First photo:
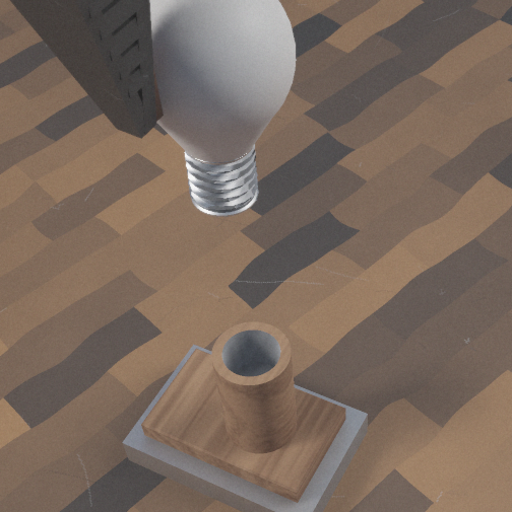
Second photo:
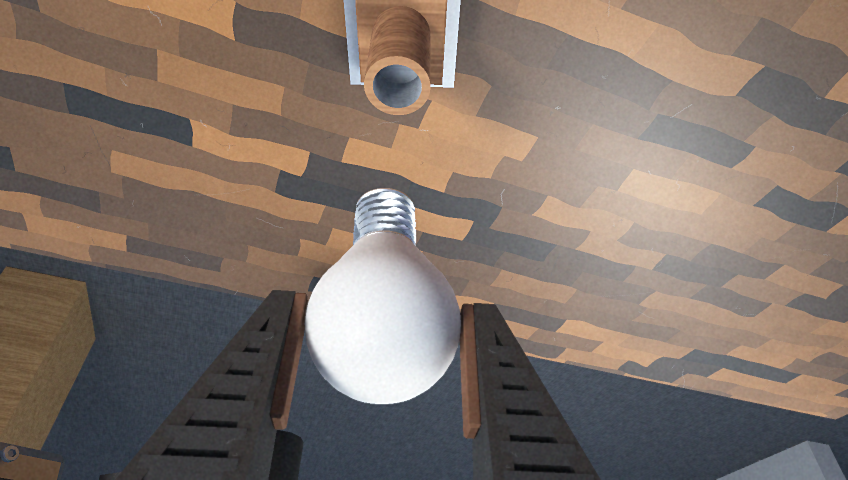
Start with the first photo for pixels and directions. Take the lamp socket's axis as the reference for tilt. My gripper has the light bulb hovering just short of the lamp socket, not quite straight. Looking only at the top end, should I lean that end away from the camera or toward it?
Toward the camera.
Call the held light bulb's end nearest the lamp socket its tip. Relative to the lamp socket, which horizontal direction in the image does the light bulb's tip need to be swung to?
Right
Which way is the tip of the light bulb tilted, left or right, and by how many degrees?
Left, 2 degrees
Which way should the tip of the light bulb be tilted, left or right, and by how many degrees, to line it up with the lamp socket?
Right, 2 degrees
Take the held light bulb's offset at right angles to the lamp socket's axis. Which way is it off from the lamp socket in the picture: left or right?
Left
